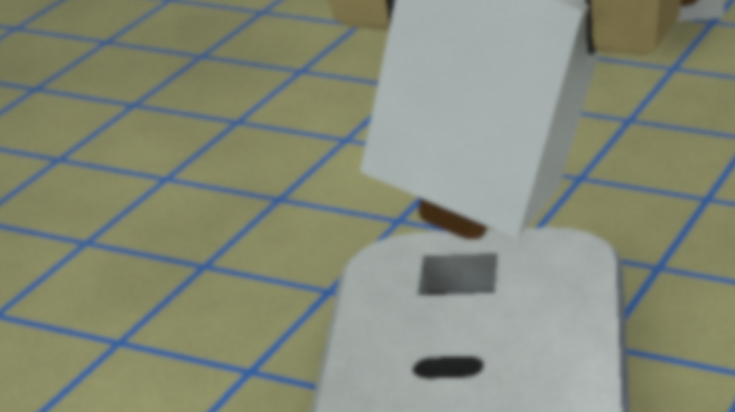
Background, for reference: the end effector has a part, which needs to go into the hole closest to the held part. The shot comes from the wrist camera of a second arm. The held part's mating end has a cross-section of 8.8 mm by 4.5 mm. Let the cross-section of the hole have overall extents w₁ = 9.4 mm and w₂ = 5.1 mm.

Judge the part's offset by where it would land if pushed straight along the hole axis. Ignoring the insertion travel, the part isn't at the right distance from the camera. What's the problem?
It's too close to the camera.
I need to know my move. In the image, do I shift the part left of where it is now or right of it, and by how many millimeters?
Left of it, 2 mm
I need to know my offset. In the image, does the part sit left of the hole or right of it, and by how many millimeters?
Right of it, 2 mm
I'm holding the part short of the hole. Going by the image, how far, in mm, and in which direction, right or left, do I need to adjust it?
2 mm, left
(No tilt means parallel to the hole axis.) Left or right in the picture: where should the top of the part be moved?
Left
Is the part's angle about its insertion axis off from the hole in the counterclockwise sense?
No.
